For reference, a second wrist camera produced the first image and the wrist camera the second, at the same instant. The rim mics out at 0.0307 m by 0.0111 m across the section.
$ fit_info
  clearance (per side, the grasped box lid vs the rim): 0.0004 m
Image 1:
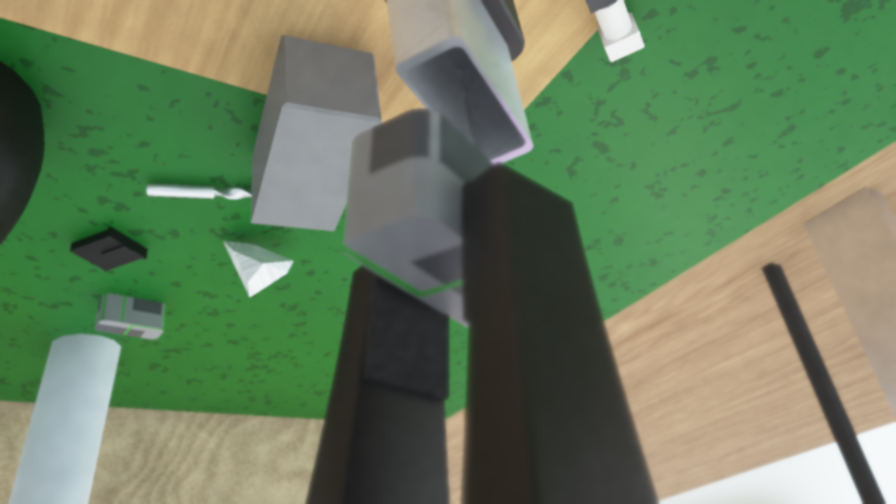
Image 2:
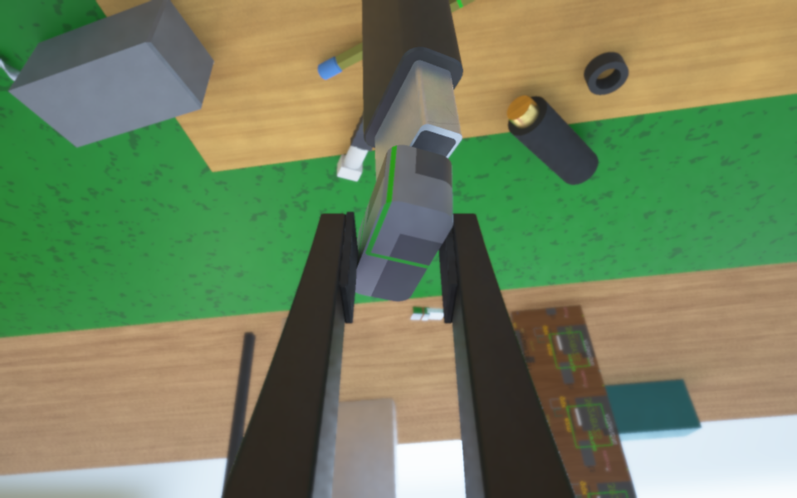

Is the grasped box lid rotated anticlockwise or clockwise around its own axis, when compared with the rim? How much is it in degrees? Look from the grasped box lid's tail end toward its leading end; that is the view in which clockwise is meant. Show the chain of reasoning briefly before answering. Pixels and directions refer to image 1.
Across its leading end, its midline runs from (415, 197) to (496, 165)
Matched to the rim, that would run from (411, 194) to (499, 168)
So it's rolled about 8° anticlockwise
So: anticlockwise, 8°
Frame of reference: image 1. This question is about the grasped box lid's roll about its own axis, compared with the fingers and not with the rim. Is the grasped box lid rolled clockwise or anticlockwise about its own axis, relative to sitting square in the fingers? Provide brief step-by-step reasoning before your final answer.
Across its leading end, its midline runs from (415, 197) to (496, 165)
Square in the fingers, that would run from (424, 203) to (487, 158)
So it's rolled about 16° clockwise
So: clockwise
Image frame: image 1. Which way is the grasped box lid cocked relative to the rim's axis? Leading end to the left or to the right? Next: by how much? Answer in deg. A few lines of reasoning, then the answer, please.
Leading end at (454, 182)
10 mm back along its center line: (454, 238)
If it were straight, that would be at (464, 236)
The difference has a component of 9.4 px to the left
At about 6.81 px/mm, that's 9.4 / 6.81 = 1.4 mm
Its tail end leans asin(1.4 / 10) = 8° that way, so its leading end points to the right
So: right, 8°
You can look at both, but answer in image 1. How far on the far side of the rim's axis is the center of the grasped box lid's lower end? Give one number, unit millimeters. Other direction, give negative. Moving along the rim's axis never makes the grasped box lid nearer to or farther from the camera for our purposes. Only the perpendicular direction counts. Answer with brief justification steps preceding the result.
Image 1: leading end at (454, 182), rim at (470, 111)
Image 2: leading end at (401, 202), rim at (416, 171)
Let g be the gap along the axis, d the offset away from image 1's camera, and s the offset to the right in image 1
s ≈ -4.5 mm
In image 1 it looks 9.9 mm out along the axis: 0.75 g + 0.67 d + 0.02 s = 9.9
In image 2 it looks -4.4 mm across the axis (right is positive): -0.75 d + 0.66 s = -4.4
Solving: g = 11.6 mm, d = 1.9 mm
So: +1.9
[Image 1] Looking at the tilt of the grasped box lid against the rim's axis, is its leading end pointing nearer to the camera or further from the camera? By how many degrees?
nearer, 1°
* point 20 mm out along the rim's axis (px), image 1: (490, 214)
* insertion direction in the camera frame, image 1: [-0.13, -0.85, 0.51]
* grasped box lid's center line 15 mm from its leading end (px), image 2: (397, 250)
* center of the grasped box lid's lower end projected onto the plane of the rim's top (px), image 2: (398, 167)
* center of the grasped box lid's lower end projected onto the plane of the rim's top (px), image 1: (444, 124)
